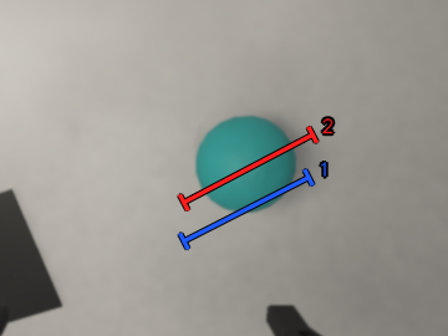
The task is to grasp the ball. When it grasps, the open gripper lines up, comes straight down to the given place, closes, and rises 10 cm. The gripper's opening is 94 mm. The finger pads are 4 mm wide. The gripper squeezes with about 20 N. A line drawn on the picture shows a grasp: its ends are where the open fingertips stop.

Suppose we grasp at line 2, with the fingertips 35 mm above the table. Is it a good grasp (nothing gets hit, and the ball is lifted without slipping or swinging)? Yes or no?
Yes
